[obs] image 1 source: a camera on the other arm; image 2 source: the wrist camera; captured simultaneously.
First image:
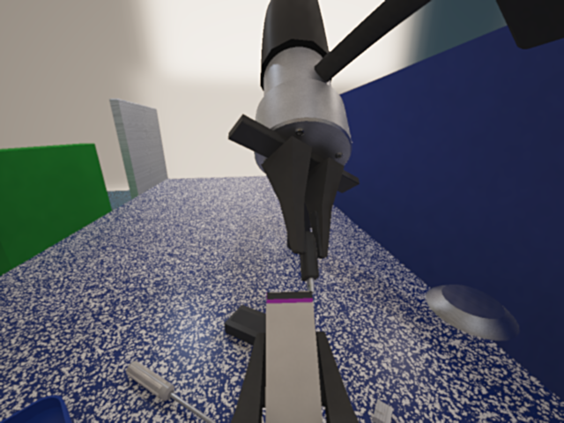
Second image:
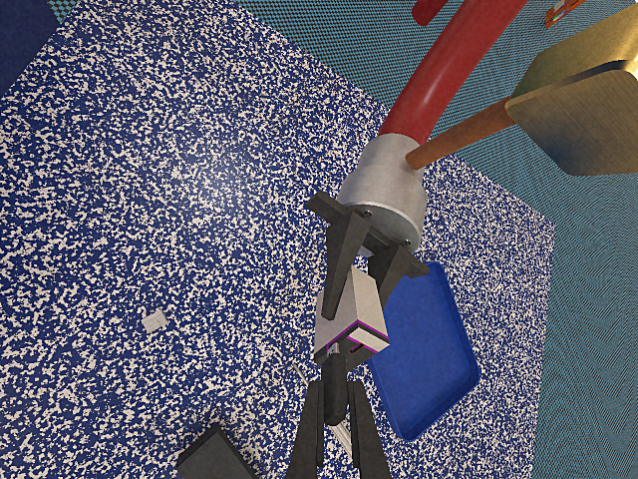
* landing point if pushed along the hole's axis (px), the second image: (333, 345)
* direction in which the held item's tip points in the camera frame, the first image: [0.02, 0.89, -0.45]
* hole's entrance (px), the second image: (356, 348)
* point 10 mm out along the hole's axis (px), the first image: (290, 273)
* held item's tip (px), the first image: (311, 293)
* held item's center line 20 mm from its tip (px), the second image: (334, 389)
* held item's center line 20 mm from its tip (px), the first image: (308, 254)
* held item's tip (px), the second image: (333, 347)
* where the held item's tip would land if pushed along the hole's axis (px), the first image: (311, 295)

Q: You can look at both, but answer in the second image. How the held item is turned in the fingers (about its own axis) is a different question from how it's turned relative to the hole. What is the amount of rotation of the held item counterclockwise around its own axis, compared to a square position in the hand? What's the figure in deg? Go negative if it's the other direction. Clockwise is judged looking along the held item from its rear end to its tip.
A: -31

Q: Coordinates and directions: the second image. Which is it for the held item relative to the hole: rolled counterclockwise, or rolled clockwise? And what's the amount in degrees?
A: 8° counterclockwise
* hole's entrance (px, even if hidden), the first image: (290, 294)
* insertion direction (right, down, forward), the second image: [0.03, -0.54, 0.84]

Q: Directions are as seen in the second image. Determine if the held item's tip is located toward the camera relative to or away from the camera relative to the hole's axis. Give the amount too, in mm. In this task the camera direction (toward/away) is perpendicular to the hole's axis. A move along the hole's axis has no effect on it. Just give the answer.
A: 2.9 mm toward

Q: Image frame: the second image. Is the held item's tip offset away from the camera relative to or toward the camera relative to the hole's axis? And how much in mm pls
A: 2.9 mm toward
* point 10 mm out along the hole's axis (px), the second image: (358, 367)

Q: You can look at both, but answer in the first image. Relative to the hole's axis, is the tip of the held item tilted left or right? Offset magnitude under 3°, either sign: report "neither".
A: neither
